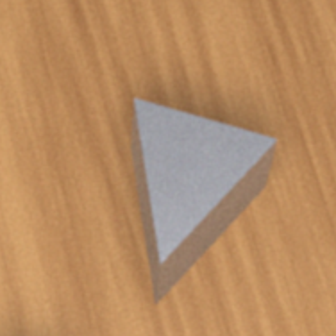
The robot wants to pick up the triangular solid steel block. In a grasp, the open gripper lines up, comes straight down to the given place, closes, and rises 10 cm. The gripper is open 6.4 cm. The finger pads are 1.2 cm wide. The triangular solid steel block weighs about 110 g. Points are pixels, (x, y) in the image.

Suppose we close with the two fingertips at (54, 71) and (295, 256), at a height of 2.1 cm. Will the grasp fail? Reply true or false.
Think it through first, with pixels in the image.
Way in: clear.
The fingers overlap it by 0.7 cm from their tips.
Width at the pads: 2.7 cm
Once gripped, the pads press on it head-on.
Weight: about 110 g
Center of mass: (187, 189), 0.3 cm horizontally from the middle of where it's gripped
The pads can hold that.
Answer: false
